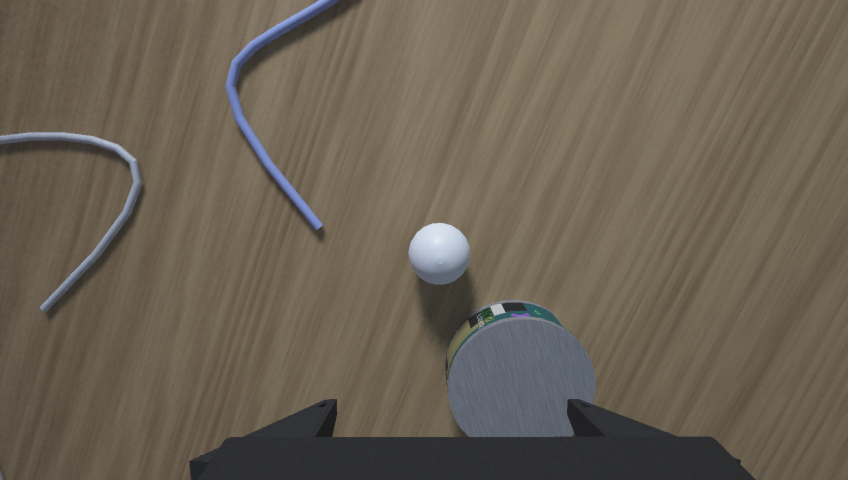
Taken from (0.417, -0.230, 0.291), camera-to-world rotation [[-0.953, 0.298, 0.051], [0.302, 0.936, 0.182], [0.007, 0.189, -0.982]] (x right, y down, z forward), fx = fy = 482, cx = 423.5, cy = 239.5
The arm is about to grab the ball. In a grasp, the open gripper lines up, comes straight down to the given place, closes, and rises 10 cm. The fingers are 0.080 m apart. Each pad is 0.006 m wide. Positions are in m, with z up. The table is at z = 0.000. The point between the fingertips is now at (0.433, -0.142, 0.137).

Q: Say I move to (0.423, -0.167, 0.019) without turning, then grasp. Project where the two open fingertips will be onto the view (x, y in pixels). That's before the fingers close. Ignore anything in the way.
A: (373, 255) and (512, 256)

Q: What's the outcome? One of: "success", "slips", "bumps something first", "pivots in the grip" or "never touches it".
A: success

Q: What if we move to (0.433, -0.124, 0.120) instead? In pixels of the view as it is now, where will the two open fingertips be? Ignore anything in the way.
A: (359, 422) and (565, 422)
